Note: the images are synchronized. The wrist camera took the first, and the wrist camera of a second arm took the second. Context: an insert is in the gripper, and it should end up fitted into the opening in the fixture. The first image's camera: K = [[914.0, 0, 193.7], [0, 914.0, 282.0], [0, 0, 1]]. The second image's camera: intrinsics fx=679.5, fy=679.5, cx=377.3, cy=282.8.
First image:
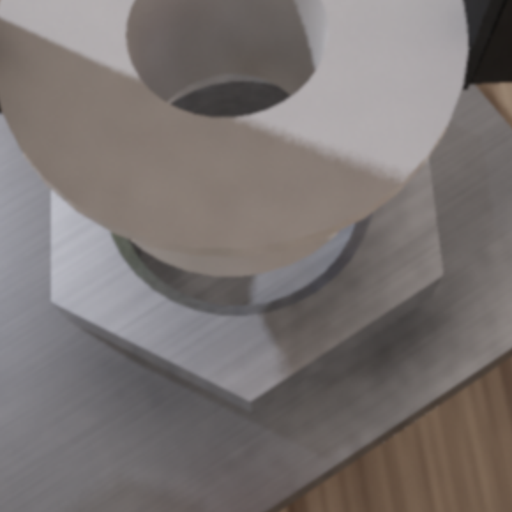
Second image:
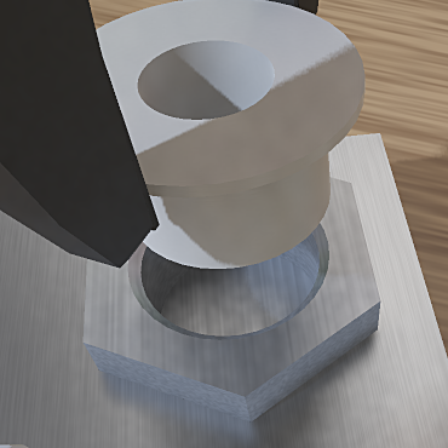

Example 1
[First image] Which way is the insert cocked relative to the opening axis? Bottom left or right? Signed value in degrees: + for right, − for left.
-3

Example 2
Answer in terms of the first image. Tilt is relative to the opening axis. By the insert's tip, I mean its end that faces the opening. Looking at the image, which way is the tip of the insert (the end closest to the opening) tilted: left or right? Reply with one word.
left

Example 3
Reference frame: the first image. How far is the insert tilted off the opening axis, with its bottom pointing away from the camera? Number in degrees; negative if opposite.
-3

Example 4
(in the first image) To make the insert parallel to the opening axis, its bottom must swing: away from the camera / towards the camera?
Away

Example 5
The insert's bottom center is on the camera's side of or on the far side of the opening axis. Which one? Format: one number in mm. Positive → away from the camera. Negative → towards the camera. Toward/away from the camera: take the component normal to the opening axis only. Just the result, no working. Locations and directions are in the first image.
-2.5
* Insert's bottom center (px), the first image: (231, 144)
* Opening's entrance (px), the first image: (237, 183)
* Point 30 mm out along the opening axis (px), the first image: (222, 79)
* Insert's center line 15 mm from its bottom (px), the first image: (228, 76)
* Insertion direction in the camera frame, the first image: [0.10, 0.29, 0.95]
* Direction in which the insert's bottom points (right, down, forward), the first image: [0.06, 0.35, 0.94]
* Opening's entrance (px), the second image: (230, 254)
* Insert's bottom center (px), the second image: (231, 193)
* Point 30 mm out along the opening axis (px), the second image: (208, 140)
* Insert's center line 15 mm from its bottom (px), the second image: (216, 123)
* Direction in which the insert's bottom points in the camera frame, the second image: [-0.01, 0.63, 0.78]
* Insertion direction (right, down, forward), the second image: [-0.06, 0.58, 0.81]
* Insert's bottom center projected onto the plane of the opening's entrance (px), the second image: (242, 258)
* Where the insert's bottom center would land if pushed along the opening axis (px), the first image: (239, 200)

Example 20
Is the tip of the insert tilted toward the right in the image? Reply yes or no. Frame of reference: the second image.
yes
